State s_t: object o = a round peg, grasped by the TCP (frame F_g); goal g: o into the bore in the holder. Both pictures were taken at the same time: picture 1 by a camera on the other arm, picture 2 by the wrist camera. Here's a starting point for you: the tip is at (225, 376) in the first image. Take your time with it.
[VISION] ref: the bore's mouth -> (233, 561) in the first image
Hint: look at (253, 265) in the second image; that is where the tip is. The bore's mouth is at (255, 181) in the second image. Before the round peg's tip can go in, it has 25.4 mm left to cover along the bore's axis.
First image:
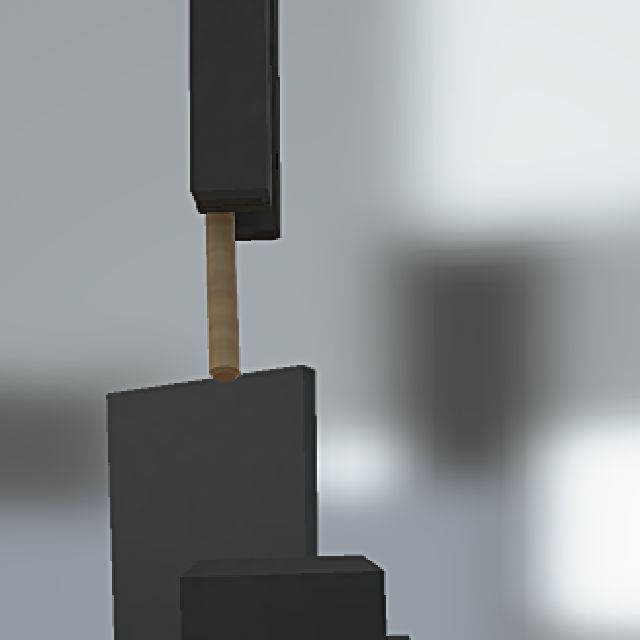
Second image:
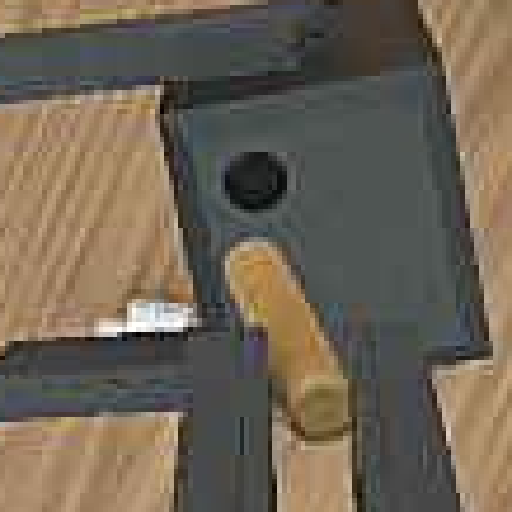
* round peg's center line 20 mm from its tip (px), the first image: (220, 243)
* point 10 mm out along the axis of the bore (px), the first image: (230, 488)
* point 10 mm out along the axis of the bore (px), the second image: (254, 213)
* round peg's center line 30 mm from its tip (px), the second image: (316, 397)
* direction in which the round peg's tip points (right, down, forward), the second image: [-0.20, -0.24, 0.95]
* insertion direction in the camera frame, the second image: [-0.07, -0.27, 0.96]
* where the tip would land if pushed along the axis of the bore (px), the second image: (255, 178)
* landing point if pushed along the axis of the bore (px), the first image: (231, 562)
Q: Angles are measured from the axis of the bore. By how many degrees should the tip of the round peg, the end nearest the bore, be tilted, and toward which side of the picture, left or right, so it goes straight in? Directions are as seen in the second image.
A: 7° to the right
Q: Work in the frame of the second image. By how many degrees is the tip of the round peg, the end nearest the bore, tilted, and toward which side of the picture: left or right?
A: 7° to the left
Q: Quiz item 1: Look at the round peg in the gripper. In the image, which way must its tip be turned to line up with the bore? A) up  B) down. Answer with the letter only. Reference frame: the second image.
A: A
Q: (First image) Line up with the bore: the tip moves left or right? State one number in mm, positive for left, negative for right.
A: -0.3
